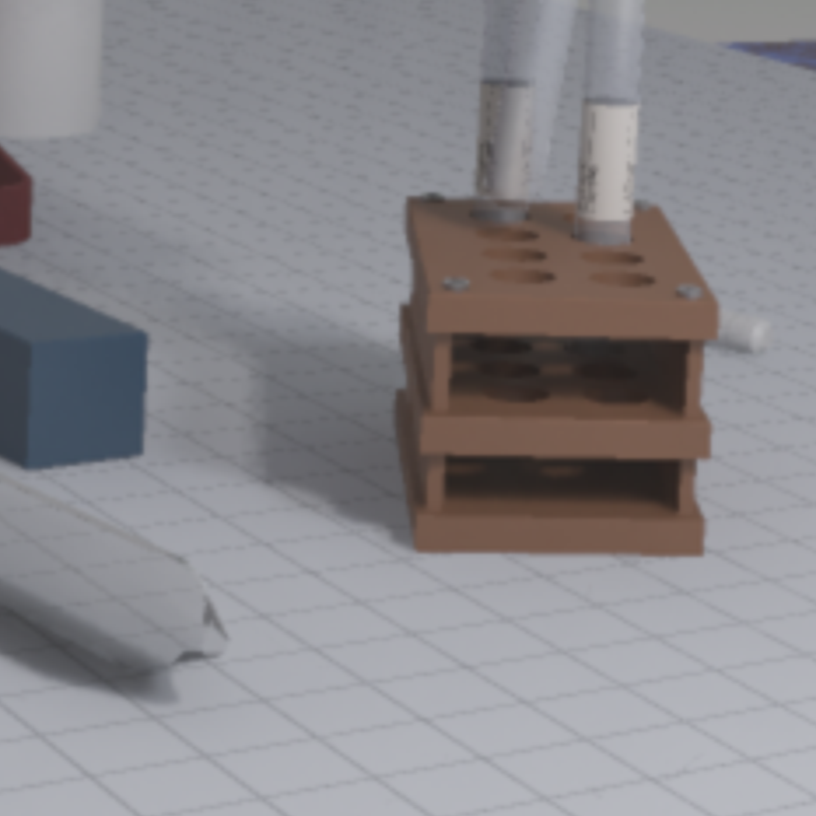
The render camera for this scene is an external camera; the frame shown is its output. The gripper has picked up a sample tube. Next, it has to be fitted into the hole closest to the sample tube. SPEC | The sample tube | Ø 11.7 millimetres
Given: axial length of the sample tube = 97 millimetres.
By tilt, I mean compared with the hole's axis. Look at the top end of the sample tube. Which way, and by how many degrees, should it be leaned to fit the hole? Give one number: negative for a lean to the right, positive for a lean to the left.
+7°
